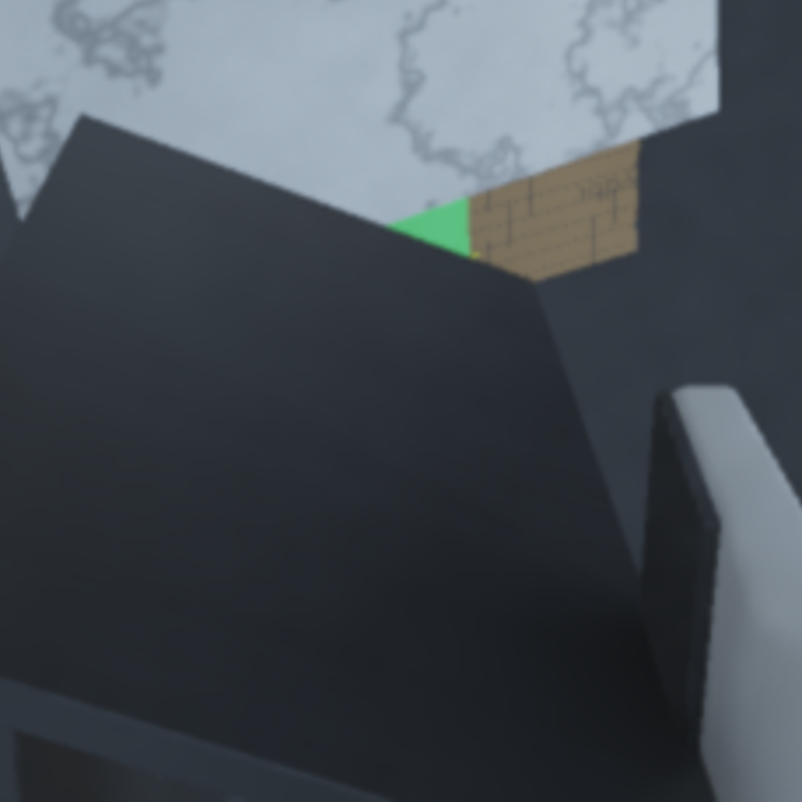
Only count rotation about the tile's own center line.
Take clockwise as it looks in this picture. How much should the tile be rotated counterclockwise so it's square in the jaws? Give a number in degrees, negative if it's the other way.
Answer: 23
